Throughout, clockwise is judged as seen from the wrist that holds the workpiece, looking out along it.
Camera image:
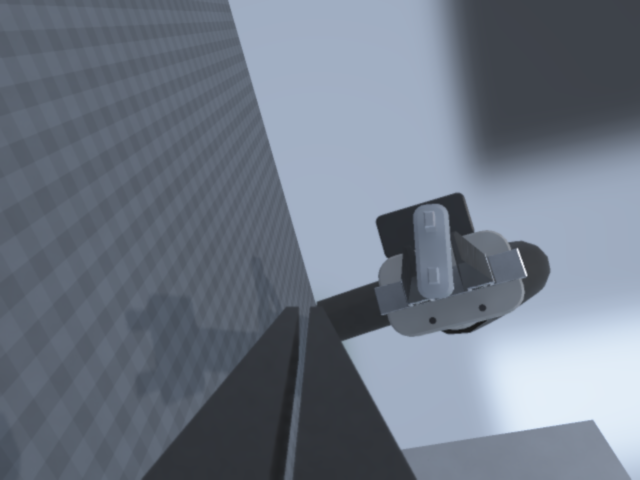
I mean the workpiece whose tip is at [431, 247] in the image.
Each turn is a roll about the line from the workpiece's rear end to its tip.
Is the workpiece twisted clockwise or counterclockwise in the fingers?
Counterclockwise

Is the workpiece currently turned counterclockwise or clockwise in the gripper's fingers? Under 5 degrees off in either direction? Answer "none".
Counterclockwise
